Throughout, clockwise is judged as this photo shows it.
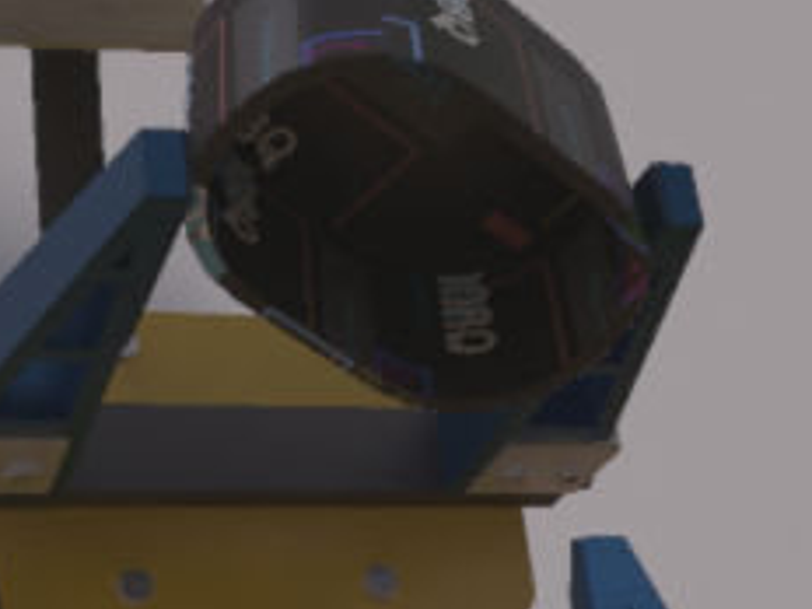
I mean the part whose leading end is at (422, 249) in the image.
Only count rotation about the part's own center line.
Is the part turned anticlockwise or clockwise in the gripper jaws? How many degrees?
Clockwise, 30°

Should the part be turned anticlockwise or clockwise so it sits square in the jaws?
Anticlockwise

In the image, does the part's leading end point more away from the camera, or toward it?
Toward
